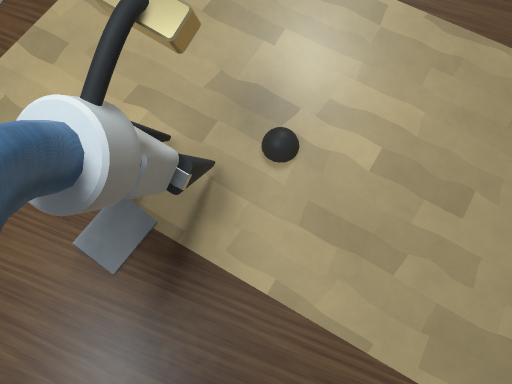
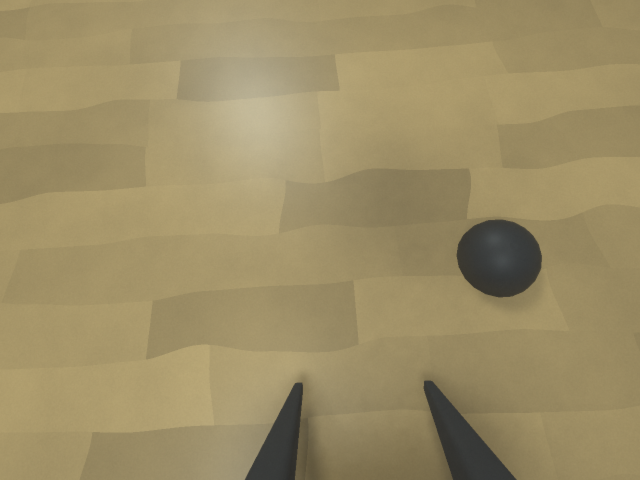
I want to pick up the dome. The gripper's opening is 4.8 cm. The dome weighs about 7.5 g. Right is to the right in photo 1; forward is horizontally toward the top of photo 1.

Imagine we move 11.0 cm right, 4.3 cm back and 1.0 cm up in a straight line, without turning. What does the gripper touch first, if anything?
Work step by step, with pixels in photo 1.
Path of the gripper's tip: [191, 150] to [311, 186]
Height above the table: 0.9 cm to 2.0 cm
Nothing is in the way.
Answer: Nothing
